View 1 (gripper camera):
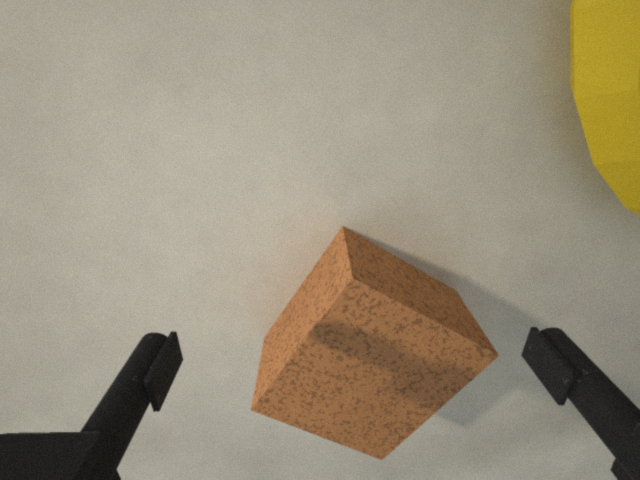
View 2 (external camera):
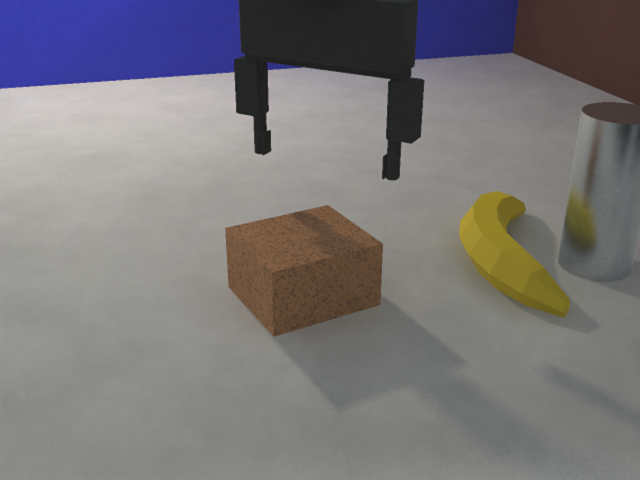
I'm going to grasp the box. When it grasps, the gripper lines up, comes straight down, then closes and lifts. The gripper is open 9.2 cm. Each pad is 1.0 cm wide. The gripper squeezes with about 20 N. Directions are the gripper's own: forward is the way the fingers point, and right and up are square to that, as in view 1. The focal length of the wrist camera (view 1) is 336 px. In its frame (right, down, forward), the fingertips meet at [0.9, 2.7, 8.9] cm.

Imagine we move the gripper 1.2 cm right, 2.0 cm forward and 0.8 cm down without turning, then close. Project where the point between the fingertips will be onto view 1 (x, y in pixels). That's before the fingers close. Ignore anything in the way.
[382, 317]

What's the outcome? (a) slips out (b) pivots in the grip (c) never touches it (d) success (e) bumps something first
c

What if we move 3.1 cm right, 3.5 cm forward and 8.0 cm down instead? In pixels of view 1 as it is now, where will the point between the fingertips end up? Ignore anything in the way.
[404, 418]

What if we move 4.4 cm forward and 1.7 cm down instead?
[340, 297]

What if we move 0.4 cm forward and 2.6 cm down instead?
[349, 397]

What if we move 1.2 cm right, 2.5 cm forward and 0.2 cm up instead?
[383, 283]
